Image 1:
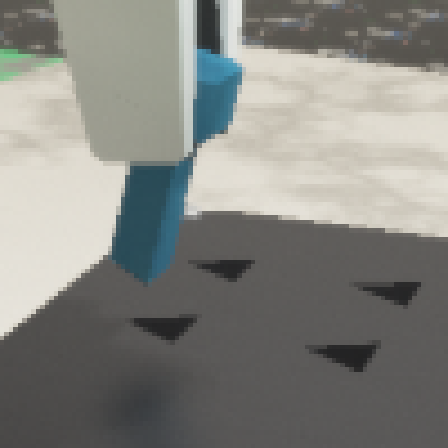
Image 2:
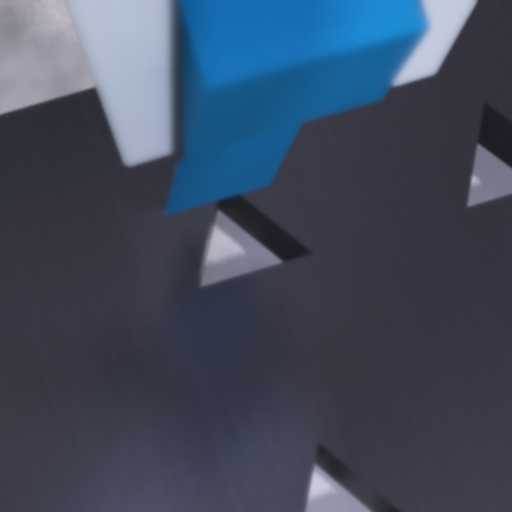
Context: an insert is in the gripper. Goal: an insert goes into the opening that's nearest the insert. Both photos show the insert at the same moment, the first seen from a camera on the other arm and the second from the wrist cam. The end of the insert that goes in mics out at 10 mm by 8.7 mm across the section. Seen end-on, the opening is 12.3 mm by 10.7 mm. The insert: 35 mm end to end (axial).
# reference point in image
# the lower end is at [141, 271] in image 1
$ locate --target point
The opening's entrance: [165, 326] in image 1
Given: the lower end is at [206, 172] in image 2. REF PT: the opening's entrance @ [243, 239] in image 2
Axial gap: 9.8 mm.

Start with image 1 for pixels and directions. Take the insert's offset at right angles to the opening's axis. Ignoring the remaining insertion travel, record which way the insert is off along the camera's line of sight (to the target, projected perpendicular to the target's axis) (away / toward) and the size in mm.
Toward, 2.1 mm
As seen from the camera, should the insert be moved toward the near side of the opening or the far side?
far
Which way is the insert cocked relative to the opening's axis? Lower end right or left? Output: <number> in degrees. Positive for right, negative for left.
-11
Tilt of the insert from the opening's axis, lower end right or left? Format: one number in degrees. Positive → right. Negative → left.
-11
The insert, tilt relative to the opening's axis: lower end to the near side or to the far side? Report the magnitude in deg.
far side, 3°
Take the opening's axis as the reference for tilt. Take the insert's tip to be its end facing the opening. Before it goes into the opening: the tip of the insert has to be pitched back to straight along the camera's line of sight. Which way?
Toward the lens
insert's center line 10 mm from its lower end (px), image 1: [155, 211]
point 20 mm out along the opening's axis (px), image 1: [167, 204]
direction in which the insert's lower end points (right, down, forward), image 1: [-0.21, 0.94, 0.25]
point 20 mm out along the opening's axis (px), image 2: [262, 120]
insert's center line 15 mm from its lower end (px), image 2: [232, 98]
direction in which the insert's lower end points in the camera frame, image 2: [-0.06, 0.06, 1.00]
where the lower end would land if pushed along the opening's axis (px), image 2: [202, 225]
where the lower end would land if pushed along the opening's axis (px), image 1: [141, 331]
